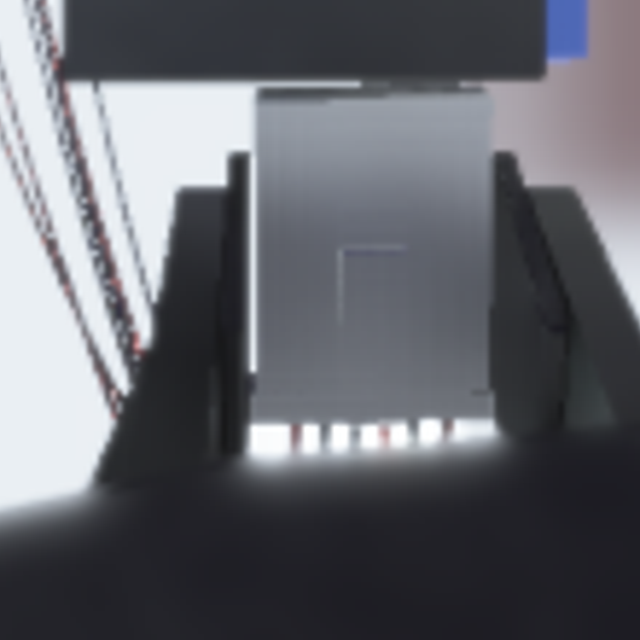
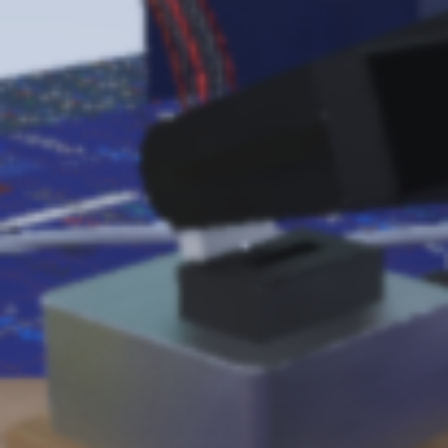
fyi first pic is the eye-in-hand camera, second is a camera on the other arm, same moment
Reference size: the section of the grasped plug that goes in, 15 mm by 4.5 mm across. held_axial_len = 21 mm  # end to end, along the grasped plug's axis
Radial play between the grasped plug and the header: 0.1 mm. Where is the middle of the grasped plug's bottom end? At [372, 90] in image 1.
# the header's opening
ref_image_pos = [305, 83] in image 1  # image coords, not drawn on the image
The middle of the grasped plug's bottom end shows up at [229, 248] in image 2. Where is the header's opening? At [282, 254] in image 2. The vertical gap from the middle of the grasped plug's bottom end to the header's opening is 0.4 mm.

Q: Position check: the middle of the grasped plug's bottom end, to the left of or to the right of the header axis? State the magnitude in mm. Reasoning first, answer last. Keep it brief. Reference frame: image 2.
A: Leading end at [229, 248], header at [282, 254]
Gap along the axis ≈ 0.4 mm
Pushed straight in, it lands at [230, 251]
Its miss has a component of 52.4 px to the left
Scale that way ≈ 6.74 px/mm
Offset = 52.4 / 6.74 = 7.8 mm
Answer: 7.8 mm left
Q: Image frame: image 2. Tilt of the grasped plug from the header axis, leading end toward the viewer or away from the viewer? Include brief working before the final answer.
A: If it were straight, the grasped plug would be seen about 73° from end-on
It's seen about 79° from end-on
Its back end leans 79 - 73 = 6° away from the viewer, so its leading end points toward the viewer
Answer: toward
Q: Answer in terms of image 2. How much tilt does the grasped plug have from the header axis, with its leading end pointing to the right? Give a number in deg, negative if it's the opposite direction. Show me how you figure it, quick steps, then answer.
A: Leading end at [229, 248]
10 mm back along its center line: [221, 183]
If it were straight, that would be at [228, 184]
The difference has a component of 6.9 px to the left
At about 6.8 px/mm, that's 6.9 / 6.8 = 1.0 mm
Its back end leans asin(1.0 / 10) = 6° that way, so its leading end points to the right
Answer: 6
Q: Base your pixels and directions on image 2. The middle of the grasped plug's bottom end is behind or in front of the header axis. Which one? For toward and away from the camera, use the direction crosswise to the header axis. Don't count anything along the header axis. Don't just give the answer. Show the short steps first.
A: Image 2: leading end at [229, 248], header at [282, 254]
Image 1: leading end at [372, 90], header at [305, 83]
Let g be the gap along the axis, d the offset away from image 2's camera, and s the offset to the right in image 2
s ≈ -7.8 mm
In image 2 it looks 0.8 mm out along the axis: 0.96 g + 0.29 d + 0.01 s = 0.8
In image 1 it looks 4.3 mm across the axis (right is positive): -0.72 d - 0.69 s = 4.3
Solving: g = 0.5 mm, d = 1.5 mm
Answer: behind
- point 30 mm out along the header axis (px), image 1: [306, 571]
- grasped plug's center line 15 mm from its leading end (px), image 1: [371, 318]
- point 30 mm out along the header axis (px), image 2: [278, 54]
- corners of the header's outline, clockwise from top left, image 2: [234, 262], [305, 240], [328, 246], [258, 269]
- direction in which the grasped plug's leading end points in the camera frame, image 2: [0.16, 0.93, 0.34]
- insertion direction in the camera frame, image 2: [0.07, 0.89, 0.45]
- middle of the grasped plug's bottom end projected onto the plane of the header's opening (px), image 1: [372, 83]
